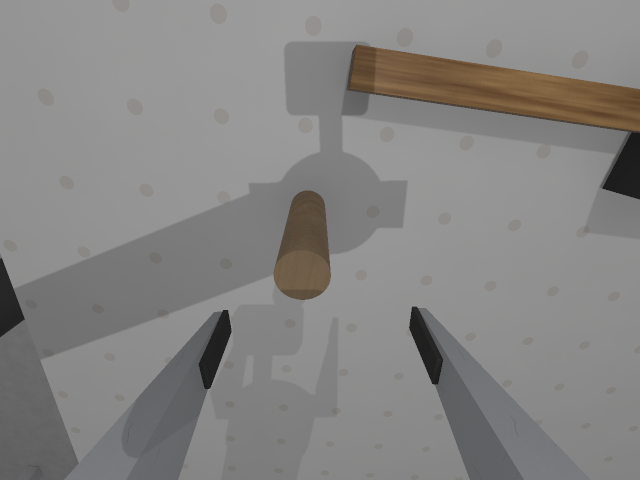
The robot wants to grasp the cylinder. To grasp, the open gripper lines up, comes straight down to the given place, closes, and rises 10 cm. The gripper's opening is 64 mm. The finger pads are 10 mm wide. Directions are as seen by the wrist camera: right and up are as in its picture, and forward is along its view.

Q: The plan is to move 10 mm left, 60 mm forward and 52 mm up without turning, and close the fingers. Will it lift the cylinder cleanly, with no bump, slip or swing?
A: No.

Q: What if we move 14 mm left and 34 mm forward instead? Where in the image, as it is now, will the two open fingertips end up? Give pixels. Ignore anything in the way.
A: (221, 300) and (357, 298)

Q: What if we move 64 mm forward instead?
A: (263, 289) and (376, 287)
